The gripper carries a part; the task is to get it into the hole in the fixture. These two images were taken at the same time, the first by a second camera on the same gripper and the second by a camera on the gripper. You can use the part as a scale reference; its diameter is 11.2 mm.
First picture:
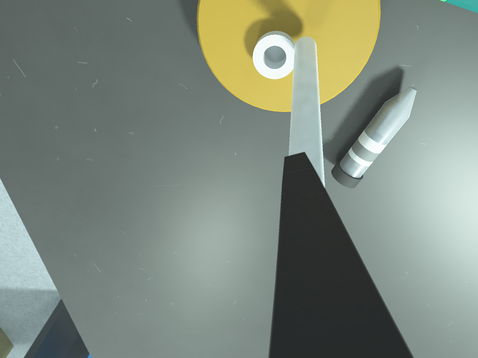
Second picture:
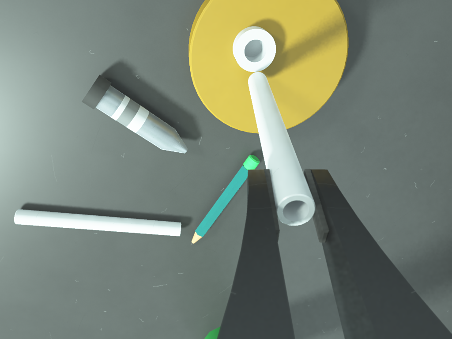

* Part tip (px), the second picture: [257, 81]
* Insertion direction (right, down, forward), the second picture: [-0.11, -0.53, 0.84]
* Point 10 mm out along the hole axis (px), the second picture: [258, 55]
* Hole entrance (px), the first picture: [274, 57]
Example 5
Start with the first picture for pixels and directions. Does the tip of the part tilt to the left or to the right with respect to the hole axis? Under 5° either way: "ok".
ok
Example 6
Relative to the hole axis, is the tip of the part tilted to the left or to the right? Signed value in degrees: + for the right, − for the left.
-1
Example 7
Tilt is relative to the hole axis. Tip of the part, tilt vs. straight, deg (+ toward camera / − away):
6°
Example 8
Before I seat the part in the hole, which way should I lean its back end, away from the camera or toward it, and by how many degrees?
Toward the camera, by 6 degrees.
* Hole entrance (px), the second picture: [255, 51]
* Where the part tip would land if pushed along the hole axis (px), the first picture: [305, 46]
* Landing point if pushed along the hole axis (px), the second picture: [257, 80]
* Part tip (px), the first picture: [305, 47]
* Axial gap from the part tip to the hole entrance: 1.9 mm
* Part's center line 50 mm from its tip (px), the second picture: [266, 113]
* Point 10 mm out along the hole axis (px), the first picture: [273, 63]
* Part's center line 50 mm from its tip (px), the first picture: [305, 94]
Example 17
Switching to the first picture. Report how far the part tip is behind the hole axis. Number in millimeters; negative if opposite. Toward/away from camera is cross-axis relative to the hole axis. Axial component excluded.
-7.3
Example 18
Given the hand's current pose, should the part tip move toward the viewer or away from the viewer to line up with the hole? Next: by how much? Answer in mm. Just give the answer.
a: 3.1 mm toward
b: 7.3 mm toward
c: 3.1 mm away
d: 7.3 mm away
d
